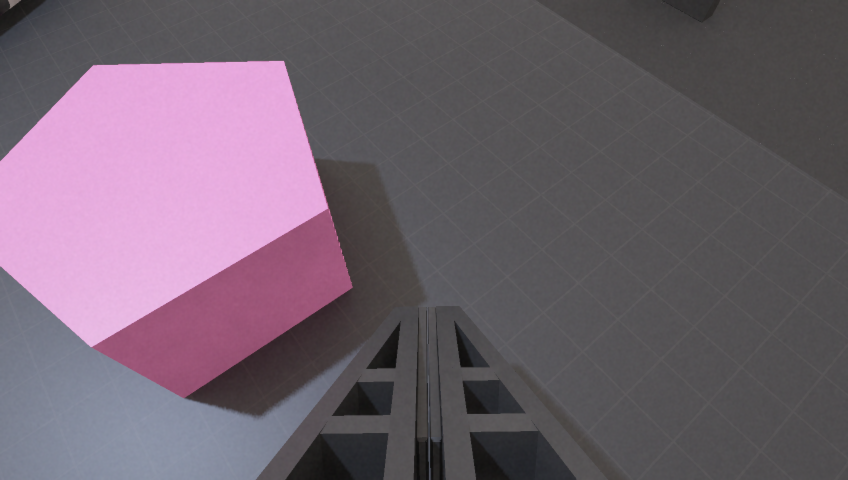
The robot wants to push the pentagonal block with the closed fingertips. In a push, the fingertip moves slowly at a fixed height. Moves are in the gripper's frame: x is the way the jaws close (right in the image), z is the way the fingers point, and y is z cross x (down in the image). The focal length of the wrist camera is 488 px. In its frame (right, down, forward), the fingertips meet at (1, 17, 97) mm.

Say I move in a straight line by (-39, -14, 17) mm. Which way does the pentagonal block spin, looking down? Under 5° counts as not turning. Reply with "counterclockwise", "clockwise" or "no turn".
no turn

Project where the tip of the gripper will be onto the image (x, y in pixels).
(249, 235)
